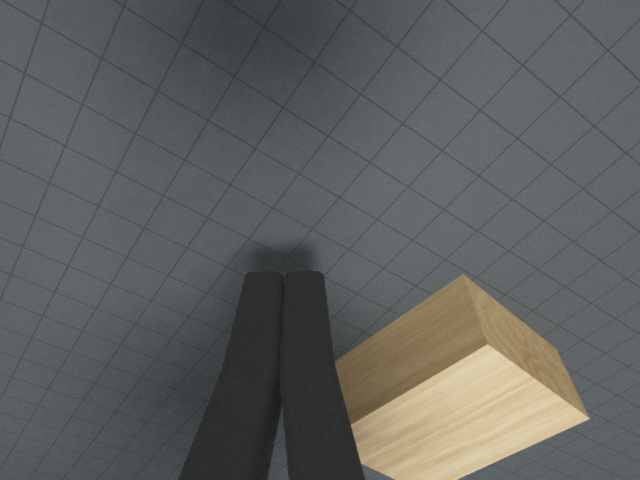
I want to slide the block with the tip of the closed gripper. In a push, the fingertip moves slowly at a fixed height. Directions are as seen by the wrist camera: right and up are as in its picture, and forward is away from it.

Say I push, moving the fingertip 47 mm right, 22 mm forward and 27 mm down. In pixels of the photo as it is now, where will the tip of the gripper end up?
[444, 377]

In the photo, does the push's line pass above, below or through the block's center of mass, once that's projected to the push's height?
Above it

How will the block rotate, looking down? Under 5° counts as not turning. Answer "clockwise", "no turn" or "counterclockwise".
clockwise
